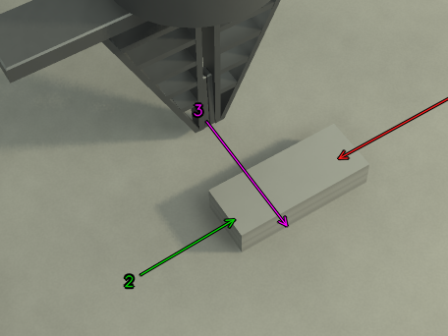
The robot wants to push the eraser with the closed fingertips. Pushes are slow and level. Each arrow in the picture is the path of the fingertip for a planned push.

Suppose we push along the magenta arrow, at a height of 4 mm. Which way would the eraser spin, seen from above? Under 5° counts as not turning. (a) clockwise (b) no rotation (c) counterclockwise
c
